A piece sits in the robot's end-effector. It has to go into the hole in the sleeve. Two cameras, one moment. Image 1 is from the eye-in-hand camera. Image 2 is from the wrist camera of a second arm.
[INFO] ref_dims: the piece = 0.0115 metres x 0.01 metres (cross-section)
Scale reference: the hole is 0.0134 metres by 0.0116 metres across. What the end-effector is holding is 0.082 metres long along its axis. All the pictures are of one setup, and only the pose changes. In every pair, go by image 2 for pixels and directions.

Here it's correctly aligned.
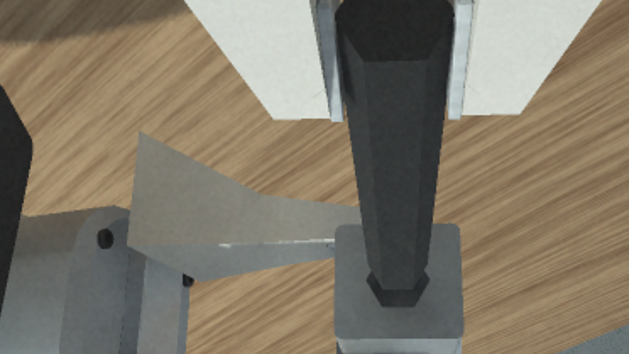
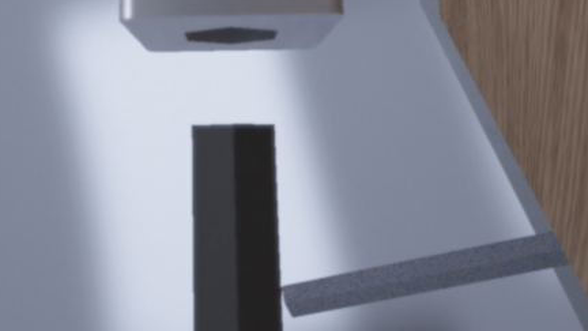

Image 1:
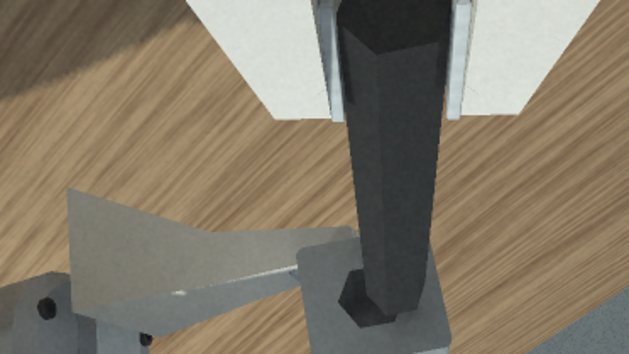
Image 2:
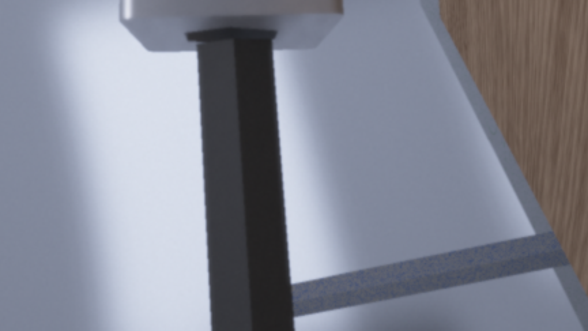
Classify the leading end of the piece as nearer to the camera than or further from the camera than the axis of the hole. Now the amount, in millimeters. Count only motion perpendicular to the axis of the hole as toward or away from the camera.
further, 5 mm
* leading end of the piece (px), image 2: (234, 44)

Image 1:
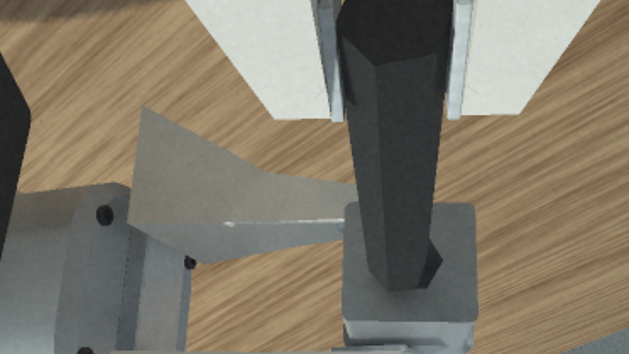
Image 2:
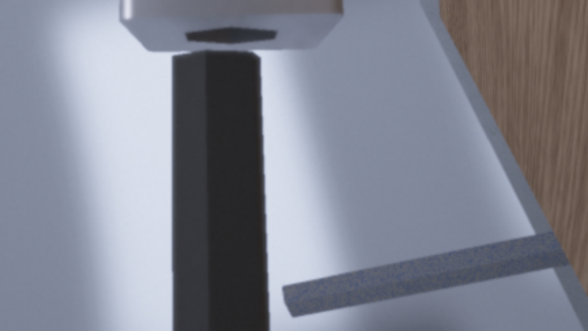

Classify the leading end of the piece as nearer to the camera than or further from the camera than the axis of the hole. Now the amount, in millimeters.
nearer, 2 mm
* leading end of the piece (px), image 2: (217, 56)

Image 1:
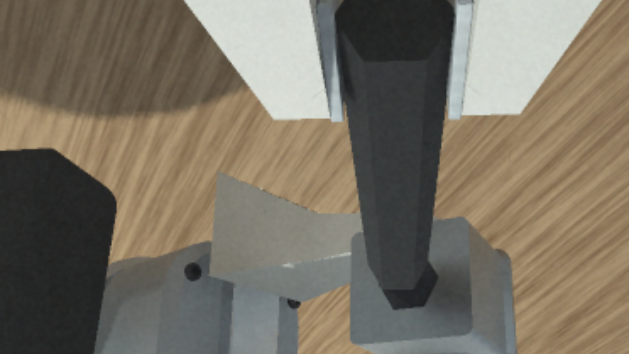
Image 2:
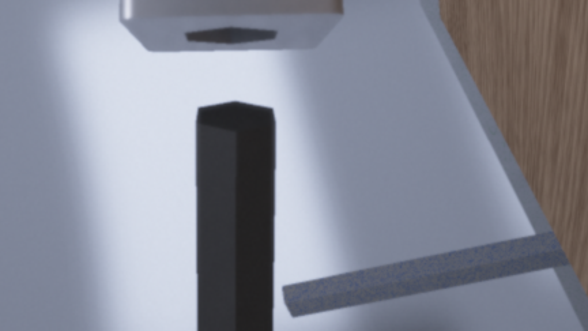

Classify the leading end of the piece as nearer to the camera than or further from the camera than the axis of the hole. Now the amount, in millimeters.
further, 2 mm
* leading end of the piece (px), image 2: (235, 115)

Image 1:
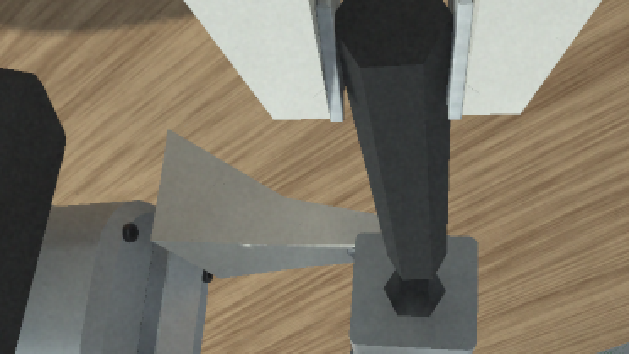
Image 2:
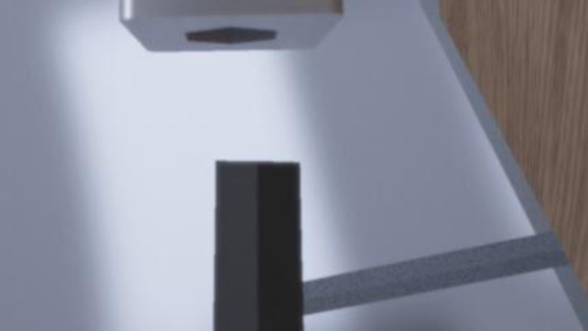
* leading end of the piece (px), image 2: (258, 161)
